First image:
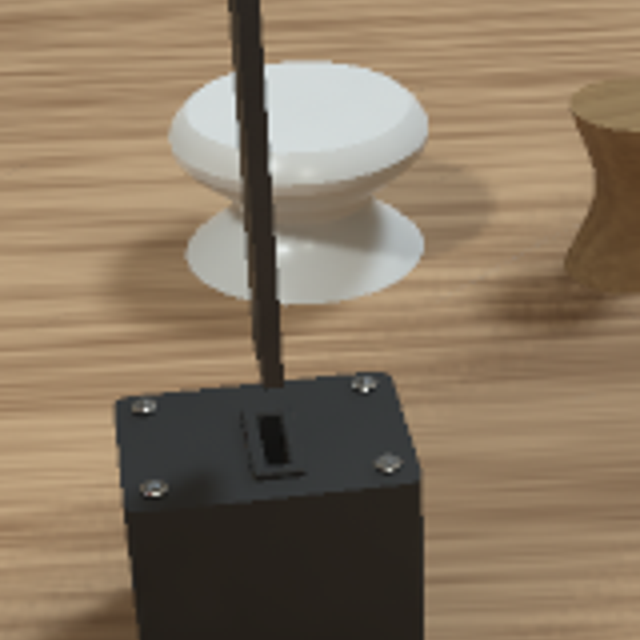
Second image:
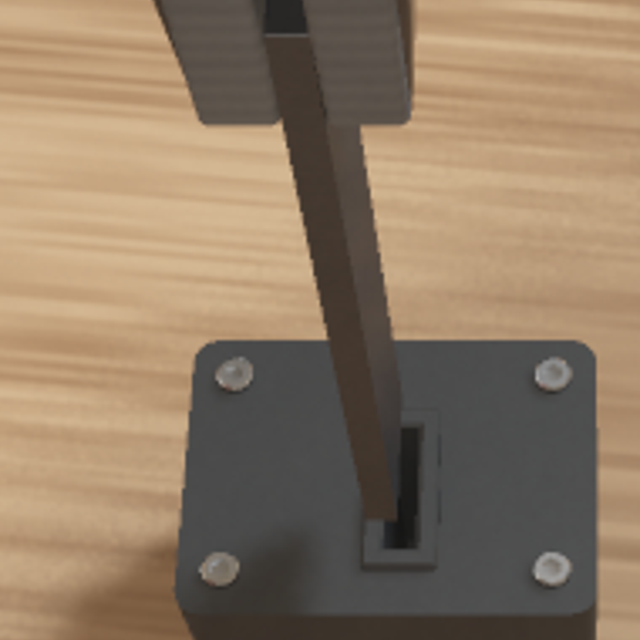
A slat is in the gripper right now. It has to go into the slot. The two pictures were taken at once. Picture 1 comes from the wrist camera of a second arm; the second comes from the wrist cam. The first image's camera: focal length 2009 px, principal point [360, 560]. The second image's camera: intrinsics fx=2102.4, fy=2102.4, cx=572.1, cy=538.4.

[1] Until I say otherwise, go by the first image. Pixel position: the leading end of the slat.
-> [268, 364]

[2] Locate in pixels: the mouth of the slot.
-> [272, 438]

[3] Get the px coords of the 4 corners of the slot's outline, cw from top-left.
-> [256, 414], [278, 412], [289, 462], [266, 465]

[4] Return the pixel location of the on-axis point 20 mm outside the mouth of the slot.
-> [266, 337]

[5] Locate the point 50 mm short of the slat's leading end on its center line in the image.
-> [249, 78]

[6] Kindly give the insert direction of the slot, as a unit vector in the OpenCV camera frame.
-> [0.03, 0.81, 0.59]

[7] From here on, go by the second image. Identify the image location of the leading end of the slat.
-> [384, 457]

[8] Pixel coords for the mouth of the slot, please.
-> [401, 485]

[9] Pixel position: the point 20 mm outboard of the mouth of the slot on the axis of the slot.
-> [388, 407]

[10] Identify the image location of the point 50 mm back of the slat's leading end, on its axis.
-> [339, 209]

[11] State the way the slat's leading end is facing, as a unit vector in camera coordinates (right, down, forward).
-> [0.00, 0.42, 0.91]

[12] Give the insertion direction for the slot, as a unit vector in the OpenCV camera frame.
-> [0.00, 0.42, 0.91]

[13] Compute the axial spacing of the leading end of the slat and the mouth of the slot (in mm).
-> 17.9 mm

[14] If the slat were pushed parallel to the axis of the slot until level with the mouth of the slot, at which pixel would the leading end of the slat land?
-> [396, 525]

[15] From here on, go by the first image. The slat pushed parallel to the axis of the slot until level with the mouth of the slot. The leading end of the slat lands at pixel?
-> [274, 454]

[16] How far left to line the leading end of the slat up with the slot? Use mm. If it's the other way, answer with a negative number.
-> 0.1

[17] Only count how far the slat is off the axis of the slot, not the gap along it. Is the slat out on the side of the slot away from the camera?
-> No

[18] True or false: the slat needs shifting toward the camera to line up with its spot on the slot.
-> False

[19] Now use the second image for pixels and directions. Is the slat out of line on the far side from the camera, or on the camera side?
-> On the camera side, 5.2 mm.

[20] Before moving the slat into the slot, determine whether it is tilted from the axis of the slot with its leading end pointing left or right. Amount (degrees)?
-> 0°

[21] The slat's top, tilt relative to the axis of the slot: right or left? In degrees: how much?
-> 0°
